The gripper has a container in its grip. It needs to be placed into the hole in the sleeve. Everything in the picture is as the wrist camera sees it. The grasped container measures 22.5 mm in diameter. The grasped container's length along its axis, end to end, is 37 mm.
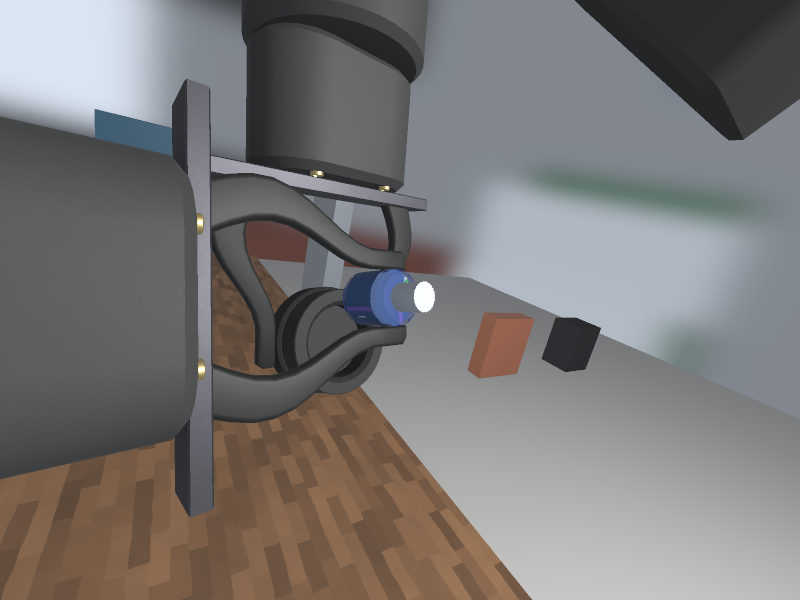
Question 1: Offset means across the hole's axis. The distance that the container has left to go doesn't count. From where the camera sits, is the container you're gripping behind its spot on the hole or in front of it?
Behind
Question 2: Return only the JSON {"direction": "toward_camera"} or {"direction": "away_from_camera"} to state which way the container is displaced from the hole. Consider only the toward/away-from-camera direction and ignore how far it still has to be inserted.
{"direction": "away_from_camera"}
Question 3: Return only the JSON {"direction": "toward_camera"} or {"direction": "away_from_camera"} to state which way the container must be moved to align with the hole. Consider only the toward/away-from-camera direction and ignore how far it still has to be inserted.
{"direction": "toward_camera"}
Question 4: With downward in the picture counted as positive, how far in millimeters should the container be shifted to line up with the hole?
+19.2 mm
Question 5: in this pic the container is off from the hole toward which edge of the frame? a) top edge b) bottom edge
a
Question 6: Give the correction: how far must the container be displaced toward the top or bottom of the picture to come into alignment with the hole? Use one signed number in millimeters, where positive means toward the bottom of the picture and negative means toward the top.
+19.2 mm
